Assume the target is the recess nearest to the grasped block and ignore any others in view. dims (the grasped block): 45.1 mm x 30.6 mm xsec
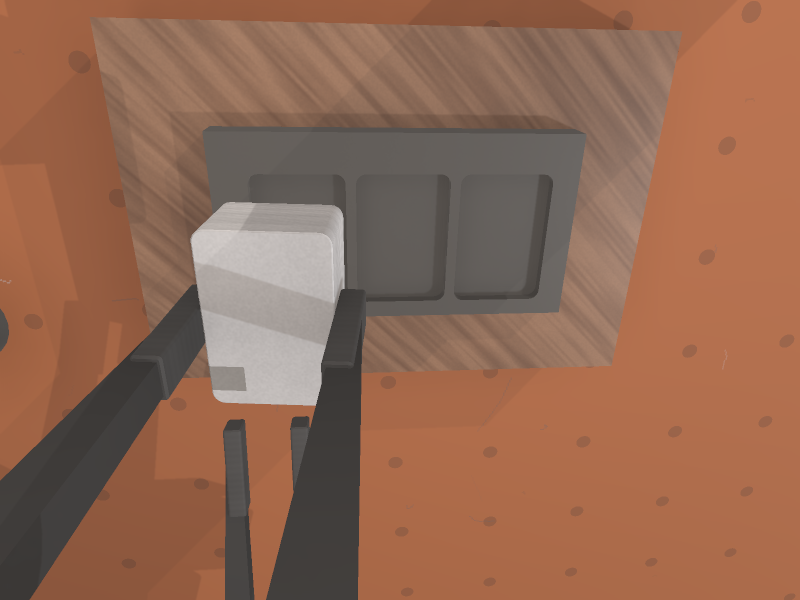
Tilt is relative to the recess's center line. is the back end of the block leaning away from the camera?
yes

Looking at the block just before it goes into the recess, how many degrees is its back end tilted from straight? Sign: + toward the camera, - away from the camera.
-2°

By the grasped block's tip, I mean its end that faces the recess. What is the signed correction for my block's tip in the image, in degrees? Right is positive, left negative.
-6°

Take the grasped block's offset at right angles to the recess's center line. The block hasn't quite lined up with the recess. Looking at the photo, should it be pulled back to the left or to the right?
It should be pulled back to the right.

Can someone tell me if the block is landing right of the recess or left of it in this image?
It's landing left of it.

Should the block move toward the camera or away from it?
away

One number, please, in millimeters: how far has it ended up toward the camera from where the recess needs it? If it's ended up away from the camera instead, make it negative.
+4 mm

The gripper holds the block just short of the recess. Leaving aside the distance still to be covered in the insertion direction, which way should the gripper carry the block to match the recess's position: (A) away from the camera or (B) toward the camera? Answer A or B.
A
